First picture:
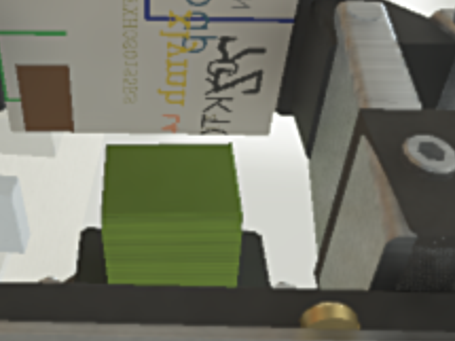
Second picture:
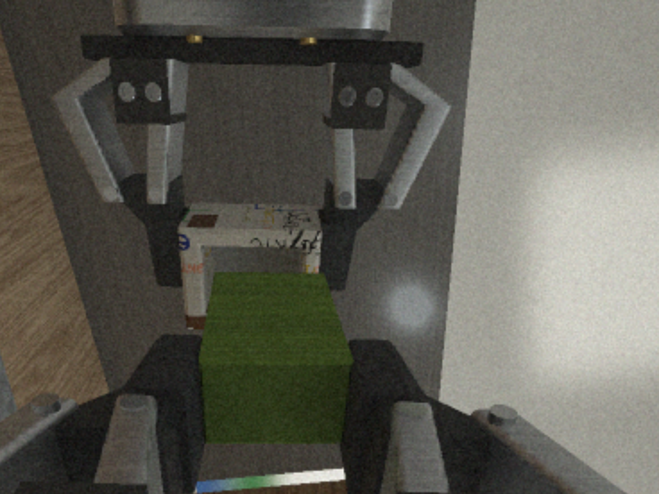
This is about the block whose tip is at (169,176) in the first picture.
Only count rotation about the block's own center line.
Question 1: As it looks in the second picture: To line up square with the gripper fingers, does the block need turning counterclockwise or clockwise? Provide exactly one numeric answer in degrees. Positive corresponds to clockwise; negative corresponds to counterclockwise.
0
